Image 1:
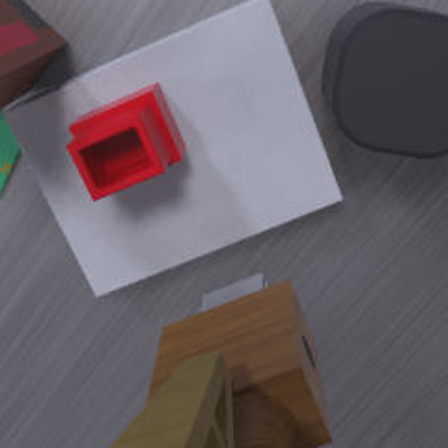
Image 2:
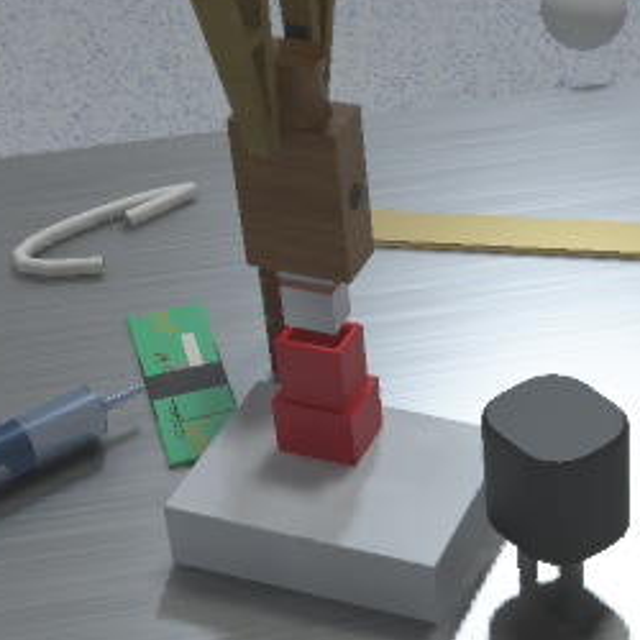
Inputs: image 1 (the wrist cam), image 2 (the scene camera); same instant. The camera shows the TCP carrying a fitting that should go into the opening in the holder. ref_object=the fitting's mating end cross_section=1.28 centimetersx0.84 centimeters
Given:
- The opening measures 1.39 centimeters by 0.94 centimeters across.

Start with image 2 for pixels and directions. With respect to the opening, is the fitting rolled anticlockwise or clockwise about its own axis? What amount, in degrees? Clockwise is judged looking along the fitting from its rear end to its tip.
0°

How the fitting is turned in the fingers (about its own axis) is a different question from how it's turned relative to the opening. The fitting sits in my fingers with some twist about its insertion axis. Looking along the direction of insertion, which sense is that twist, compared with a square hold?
Counterclockwise

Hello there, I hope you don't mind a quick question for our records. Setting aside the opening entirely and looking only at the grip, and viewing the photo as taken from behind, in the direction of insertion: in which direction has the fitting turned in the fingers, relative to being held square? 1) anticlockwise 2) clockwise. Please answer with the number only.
1
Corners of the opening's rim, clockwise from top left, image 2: (301, 316), (351, 326), (336, 347), (285, 338)
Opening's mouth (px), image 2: (318, 332)
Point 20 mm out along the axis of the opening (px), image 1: (102, 180)
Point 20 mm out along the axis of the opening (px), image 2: (310, 266)
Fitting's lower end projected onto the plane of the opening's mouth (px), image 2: (329, 420)
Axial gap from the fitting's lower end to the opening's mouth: 2.9 cm
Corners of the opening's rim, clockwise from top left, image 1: (78, 151), (134, 127), (152, 167), (97, 190)
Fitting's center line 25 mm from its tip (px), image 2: (307, 228)
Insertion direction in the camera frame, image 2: [0.03, 0.80, 0.59]
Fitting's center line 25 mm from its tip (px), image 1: (238, 351)
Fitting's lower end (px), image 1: (239, 301)

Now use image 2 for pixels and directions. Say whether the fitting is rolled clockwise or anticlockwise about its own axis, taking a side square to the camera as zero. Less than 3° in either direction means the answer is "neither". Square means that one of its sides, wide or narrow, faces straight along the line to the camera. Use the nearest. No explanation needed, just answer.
Clockwise
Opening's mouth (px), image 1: (115, 159)

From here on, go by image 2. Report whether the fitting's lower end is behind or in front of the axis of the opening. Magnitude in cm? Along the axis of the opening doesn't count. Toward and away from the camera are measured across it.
3.6 cm in front
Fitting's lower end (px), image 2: (318, 319)
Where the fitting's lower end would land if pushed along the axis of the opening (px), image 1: (240, 256)
